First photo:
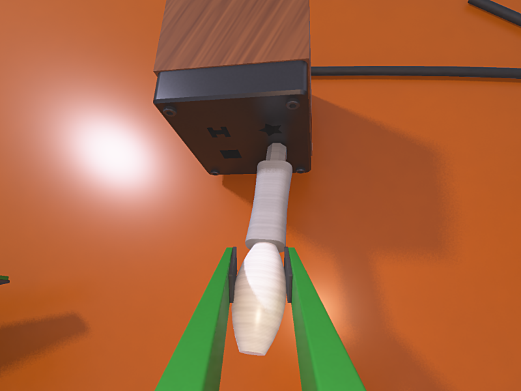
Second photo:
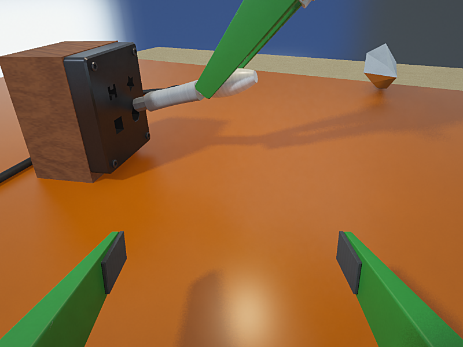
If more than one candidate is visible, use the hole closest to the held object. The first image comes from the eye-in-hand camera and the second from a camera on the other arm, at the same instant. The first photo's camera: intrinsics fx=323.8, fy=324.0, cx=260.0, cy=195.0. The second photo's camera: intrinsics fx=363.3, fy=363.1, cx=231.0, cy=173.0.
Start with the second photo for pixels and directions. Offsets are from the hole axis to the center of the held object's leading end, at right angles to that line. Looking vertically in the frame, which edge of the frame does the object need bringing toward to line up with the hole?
The bottom edge

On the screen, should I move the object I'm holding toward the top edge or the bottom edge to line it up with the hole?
bottom

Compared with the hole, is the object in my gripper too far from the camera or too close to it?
It's too close to the camera.

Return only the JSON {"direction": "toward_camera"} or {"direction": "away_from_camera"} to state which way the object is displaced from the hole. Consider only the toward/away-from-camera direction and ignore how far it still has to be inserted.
{"direction": "toward_camera"}

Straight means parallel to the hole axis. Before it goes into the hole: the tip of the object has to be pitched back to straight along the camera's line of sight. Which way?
Toward the lens

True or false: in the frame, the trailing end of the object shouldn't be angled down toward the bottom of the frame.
False

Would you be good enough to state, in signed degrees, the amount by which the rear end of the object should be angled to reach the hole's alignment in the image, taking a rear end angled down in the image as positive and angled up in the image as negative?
+13°
